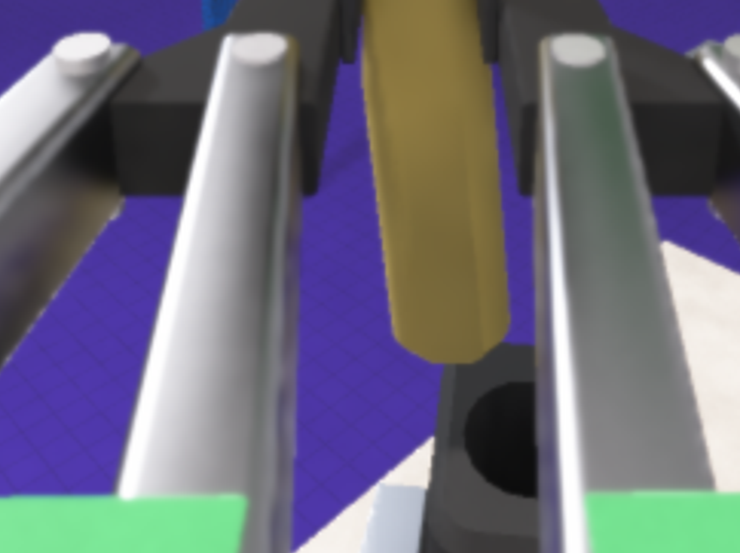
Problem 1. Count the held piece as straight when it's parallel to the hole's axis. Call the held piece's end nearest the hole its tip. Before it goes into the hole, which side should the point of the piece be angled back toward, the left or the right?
It should be angled back toward the left.
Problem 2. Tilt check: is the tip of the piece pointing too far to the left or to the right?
right
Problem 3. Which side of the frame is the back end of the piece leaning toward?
Left
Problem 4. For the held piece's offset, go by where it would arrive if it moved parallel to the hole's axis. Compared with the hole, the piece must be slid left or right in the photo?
Right
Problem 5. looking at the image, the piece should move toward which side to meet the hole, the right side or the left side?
the right side
